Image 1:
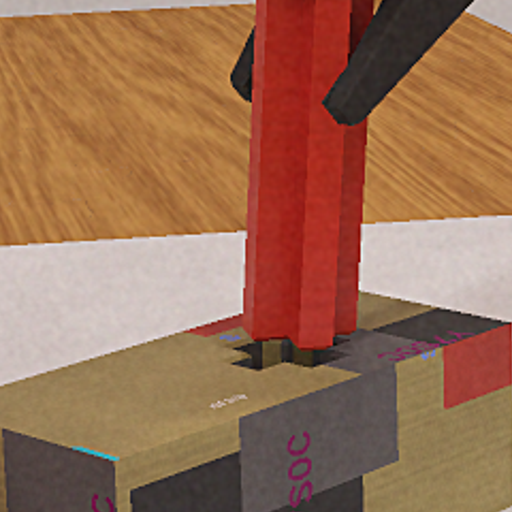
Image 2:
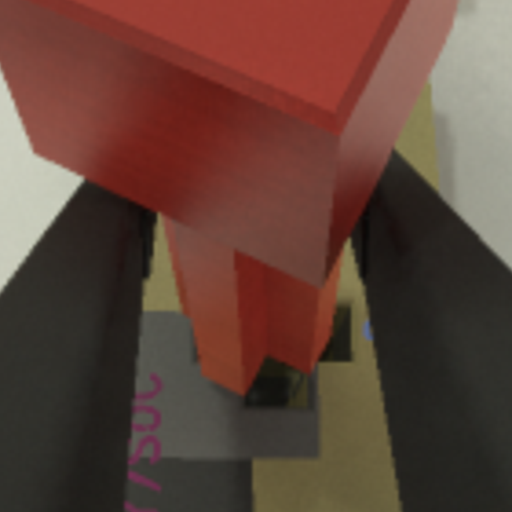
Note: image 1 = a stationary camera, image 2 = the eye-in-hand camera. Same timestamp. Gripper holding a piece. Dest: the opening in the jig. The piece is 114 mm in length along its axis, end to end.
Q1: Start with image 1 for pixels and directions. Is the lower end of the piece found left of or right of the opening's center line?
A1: Right
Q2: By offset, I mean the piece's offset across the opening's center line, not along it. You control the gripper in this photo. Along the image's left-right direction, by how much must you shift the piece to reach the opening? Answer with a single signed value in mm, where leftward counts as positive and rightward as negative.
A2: +2.9 mm
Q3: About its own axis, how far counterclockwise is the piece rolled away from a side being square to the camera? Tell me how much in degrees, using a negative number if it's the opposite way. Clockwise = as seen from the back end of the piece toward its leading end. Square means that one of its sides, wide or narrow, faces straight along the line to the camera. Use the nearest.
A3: 18
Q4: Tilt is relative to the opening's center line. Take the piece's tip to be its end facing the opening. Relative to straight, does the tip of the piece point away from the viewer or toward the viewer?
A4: away
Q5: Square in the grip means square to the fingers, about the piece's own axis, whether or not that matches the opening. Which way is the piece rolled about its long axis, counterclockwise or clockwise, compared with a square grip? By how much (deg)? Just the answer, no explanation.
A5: Clockwise, 27 degrees
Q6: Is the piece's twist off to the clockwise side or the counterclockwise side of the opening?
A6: clockwise
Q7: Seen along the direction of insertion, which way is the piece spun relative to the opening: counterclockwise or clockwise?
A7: It's spun clockwise.
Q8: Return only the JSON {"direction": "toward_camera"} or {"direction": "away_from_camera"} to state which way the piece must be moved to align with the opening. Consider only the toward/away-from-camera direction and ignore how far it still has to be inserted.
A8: {"direction": "away_from_camera"}
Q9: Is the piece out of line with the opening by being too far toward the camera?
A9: Yes
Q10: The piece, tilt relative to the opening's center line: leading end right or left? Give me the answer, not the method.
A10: Left
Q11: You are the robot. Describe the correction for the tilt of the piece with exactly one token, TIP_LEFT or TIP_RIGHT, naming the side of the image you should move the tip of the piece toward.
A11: TIP_RIGHT
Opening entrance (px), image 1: [285, 350]
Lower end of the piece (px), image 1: [299, 334]
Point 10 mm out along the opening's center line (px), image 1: [284, 304]
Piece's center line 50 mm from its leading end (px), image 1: [310, 104]
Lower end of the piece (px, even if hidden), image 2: [256, 326]
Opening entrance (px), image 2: [275, 330]
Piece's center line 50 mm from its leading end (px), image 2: [251, 205]
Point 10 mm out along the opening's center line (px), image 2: [282, 311]
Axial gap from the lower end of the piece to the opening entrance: 4.0 mm
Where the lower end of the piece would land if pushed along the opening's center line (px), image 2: [253, 334]
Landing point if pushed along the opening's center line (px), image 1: [299, 352]
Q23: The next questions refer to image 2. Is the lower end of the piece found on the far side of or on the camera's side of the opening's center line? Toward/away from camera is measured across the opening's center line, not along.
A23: Camera's side
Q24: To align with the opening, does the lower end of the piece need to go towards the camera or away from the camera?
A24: Away
